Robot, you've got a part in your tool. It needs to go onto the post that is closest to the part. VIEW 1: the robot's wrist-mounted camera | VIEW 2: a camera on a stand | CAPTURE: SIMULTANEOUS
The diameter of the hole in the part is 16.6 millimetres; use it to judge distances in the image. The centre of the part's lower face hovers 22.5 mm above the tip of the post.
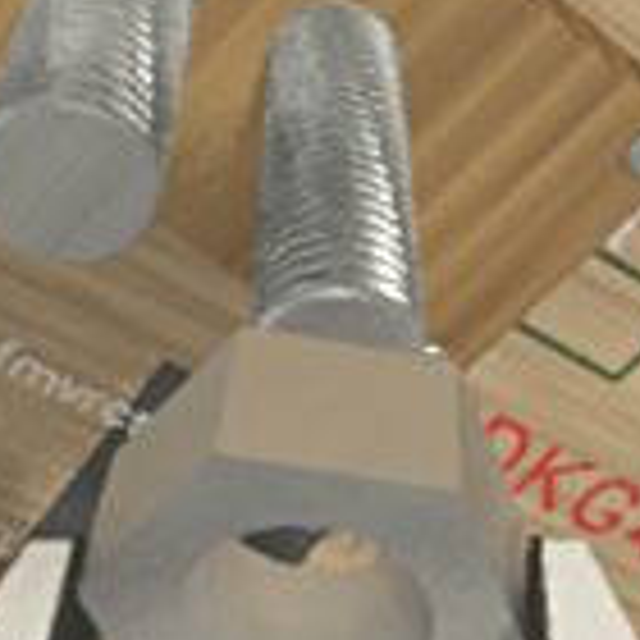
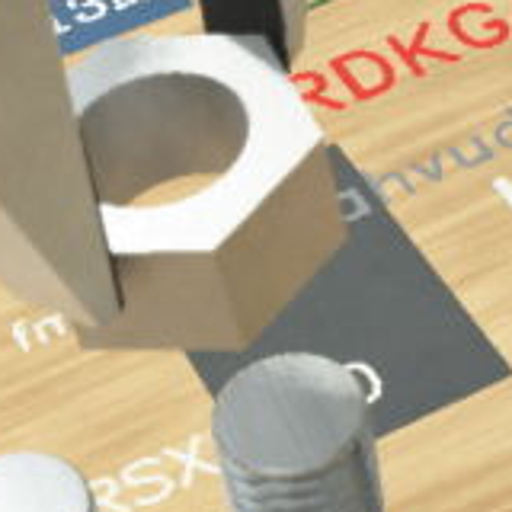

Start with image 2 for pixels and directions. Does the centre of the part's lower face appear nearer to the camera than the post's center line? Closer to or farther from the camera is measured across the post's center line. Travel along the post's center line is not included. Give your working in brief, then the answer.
Image 2: leading end at (190, 240), post at (289, 410)
Image 1: leading end at (320, 484), post at (337, 363)
Let g be the gap along the axis, d the offset away from image 2's camera, and s the offset to the right in image 2
s ≈ -6.0 mm
In image 2 it looks 16.8 mm out along the axis: 0.64 g + 0.76 d + 0.02 s = 16.8
In image 1 it looks 8.6 mm out along the axis: 0.62 g - 0.5 d + 0.61 s = 8.6
Solving: g = 22.5 mm, d = 3.3 mm
So: no
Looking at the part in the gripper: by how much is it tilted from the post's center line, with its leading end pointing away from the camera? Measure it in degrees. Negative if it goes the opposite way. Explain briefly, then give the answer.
Leading end at (190, 240)
10 mm back along its center line: (165, 166)
If it were straight, that would be at (173, 162)
The difference has a component of 2.4 px nearer to the camera
At about 7.7 px/mm, that's 2.4 / 7.7 = 0.3 mm
Its rear end leans asin(0.3 / 10) = 2° that way, so its leading end points further from the camera
So: +2
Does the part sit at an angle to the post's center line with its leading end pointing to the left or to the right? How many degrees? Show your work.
Leading end at (190, 240)
10 mm back along its center line: (165, 166)
If it were straight, that would be at (173, 162)
The difference has a component of 8.3 px to the left
At about 11.43 px/mm, that's 8.3 / 11.43 = 0.7 mm
Its rear end leans asin(0.7 / 10) = 4° that way, so its leading end points to the right
So: right, 4°
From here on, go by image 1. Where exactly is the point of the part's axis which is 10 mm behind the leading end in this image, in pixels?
(309, 584)
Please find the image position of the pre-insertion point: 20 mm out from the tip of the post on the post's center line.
(339, 527)
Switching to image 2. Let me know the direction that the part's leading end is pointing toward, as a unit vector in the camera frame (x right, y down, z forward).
[0.14, 0.68, 0.72]
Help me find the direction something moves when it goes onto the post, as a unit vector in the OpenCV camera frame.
[0.08, 0.72, 0.69]
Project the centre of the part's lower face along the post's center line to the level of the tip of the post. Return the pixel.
(224, 398)
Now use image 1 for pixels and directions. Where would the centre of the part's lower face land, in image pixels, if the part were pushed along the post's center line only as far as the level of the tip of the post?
(322, 301)
